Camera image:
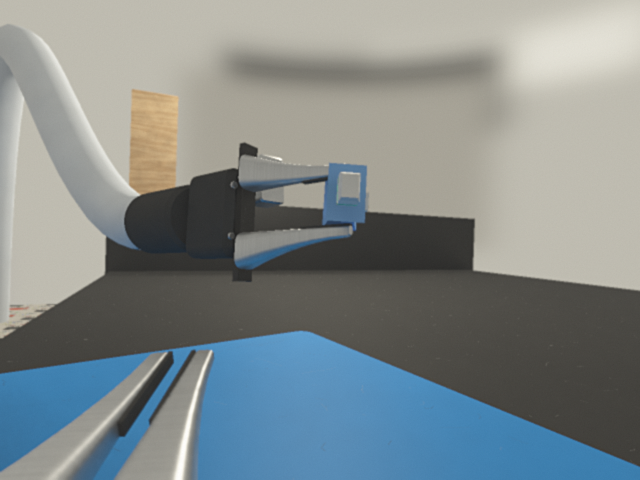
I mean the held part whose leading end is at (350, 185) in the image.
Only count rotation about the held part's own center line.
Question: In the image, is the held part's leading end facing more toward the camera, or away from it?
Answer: toward
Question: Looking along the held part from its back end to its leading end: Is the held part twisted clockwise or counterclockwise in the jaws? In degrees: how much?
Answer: counterclockwise, 1.9°
